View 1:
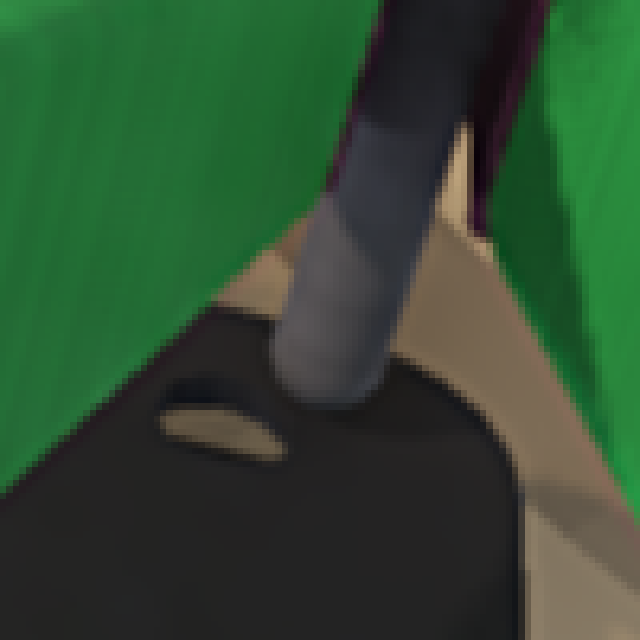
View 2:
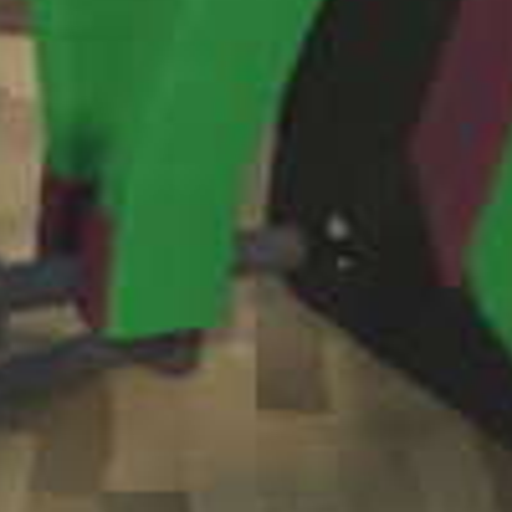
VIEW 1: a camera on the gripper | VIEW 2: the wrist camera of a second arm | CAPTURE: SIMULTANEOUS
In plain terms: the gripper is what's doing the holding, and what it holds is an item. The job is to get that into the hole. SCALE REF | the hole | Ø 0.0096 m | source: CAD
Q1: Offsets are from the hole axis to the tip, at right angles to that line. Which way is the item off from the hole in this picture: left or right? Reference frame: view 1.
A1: right
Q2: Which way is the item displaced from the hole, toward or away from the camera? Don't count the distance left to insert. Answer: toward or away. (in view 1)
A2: away
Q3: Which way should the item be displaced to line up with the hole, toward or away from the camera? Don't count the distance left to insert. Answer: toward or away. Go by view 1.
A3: toward
